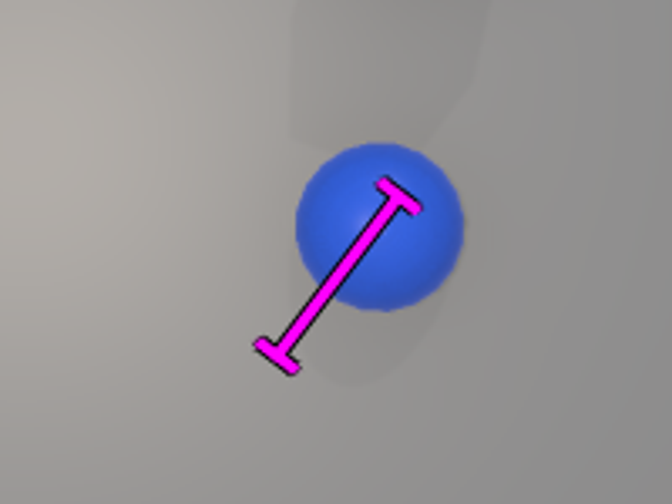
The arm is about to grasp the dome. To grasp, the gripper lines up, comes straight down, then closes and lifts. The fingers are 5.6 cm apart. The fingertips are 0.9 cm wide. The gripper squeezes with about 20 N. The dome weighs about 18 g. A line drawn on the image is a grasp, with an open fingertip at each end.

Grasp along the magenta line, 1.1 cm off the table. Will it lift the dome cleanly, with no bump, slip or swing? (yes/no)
no
